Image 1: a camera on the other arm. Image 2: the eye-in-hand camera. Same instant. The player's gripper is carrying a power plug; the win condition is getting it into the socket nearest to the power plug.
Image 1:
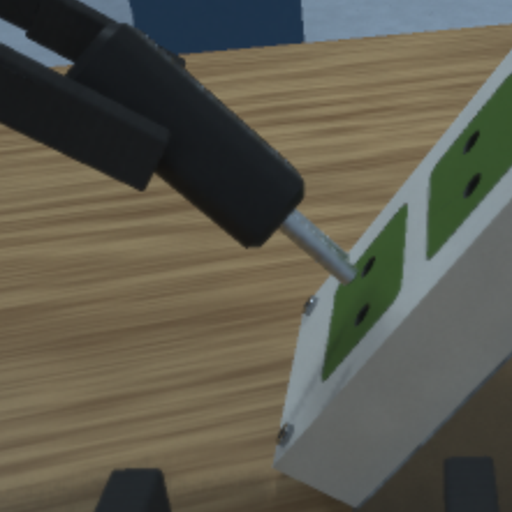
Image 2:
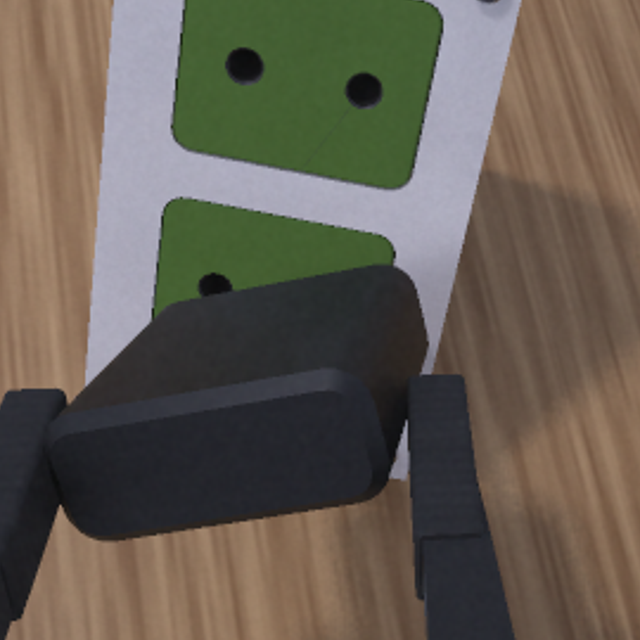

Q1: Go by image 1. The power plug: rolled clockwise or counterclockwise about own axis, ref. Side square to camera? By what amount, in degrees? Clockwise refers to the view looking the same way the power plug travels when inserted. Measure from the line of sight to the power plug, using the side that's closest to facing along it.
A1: 4 degrees clockwise

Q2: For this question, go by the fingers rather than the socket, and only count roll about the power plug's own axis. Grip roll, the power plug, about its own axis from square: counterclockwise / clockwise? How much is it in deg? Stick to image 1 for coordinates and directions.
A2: 12 degrees counterclockwise

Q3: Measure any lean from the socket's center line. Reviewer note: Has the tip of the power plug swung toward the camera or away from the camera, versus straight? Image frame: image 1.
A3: The tip has swung 3° toward the camera.

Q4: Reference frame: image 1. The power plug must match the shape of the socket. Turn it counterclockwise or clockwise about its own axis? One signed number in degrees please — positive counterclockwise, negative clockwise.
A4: -25

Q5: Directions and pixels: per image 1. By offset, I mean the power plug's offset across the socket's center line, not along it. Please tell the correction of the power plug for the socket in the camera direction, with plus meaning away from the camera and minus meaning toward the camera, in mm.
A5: +10.5 mm

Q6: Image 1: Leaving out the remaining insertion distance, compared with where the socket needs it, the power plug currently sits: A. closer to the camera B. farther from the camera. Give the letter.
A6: A

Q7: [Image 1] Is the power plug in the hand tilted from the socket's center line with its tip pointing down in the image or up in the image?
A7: Down
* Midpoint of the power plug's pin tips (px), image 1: [348, 271]
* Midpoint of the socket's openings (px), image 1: [365, 290]
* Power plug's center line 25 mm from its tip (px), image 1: [255, 190]
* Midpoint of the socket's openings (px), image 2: [270, 298]
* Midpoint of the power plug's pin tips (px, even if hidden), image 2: [318, 293]
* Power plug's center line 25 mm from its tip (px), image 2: [283, 347]
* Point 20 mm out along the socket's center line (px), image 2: [254, 356]
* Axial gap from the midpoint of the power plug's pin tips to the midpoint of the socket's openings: 8.1 mm
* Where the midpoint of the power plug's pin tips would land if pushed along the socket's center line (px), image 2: [322, 272]
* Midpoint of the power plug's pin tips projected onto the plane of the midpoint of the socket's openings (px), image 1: [380, 290]
